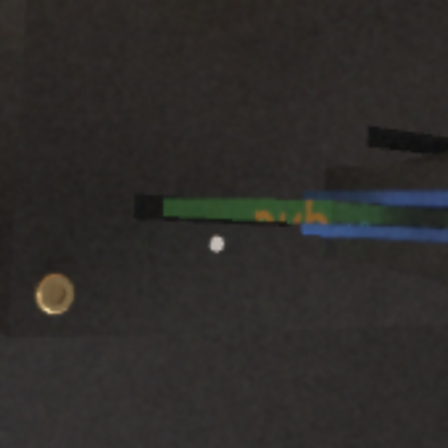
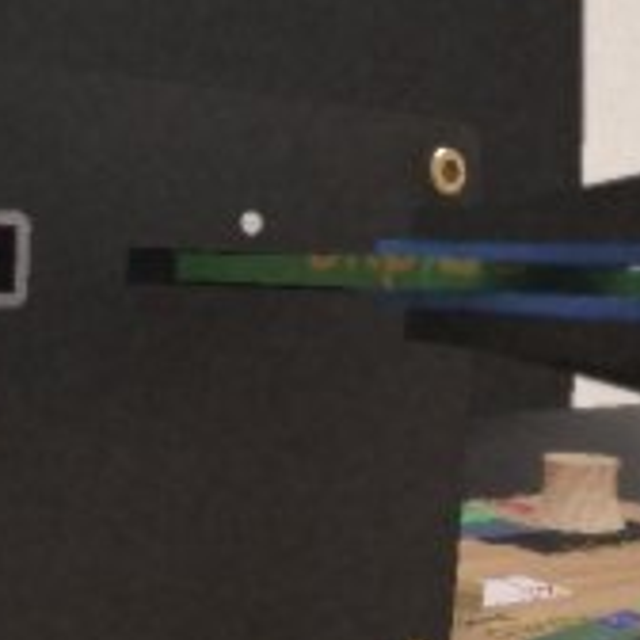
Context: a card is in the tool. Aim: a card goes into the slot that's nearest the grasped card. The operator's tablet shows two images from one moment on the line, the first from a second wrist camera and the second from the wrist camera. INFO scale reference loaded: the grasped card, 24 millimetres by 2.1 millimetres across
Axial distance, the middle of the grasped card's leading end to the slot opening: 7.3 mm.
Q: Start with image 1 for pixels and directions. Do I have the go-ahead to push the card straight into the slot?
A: Yes. It's lined up and straight, so push it straight in.
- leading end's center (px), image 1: (245,211)
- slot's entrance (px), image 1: (217,211)
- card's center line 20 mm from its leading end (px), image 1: (347,215)
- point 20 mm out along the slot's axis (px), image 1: (308,213)
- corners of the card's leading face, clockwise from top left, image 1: (163,198), (318,208), (317,223), (162,215)
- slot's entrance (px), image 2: (247,270)
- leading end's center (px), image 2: (294,272)
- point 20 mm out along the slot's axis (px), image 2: (379,274)
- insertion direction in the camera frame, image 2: [-0.44, -0.02, 0.90]
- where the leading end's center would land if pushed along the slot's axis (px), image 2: (251,270)
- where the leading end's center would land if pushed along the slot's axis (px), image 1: (214,210)
